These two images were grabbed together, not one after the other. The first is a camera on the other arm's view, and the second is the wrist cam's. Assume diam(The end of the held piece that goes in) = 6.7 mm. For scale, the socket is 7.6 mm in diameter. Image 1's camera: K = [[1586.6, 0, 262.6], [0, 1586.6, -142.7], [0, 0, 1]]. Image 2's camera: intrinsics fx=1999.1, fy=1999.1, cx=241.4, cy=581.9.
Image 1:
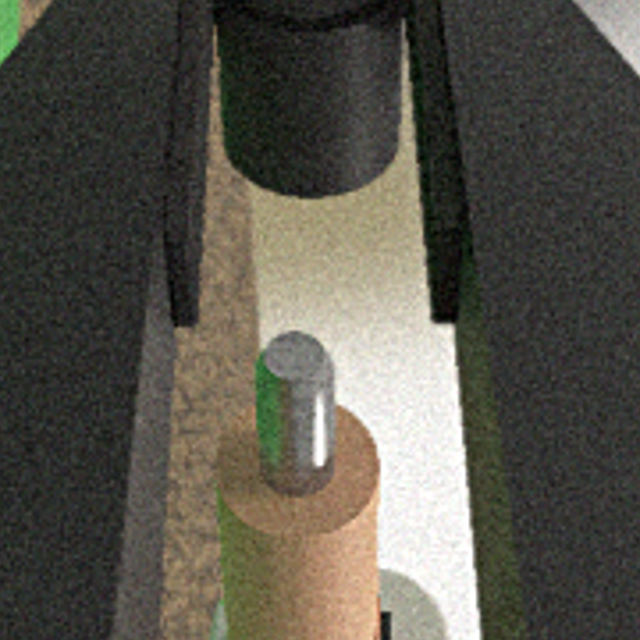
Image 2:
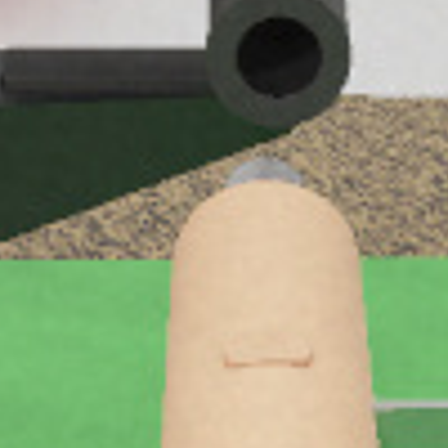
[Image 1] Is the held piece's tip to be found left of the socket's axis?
Yes
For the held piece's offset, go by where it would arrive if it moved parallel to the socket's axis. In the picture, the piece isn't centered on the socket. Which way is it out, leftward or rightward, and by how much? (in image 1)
Leftward, 1.7 mm
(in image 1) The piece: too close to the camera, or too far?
Too close
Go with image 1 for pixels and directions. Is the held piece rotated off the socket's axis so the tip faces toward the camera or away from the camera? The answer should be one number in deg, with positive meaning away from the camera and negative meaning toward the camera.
0
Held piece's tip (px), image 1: [294, 355]
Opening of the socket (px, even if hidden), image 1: [311, 133]
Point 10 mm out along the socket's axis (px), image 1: [312, 229]
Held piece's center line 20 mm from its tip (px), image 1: [298, 504]
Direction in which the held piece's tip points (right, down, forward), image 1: [-0.03, -0.83, -0.55]
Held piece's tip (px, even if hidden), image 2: [264, 186]
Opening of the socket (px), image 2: [278, 59]
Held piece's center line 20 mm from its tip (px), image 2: [266, 304]
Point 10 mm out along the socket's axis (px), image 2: [280, 103]
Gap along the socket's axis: 23.0 mm
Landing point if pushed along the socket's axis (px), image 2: [262, 76]
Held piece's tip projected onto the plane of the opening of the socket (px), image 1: [288, 147]
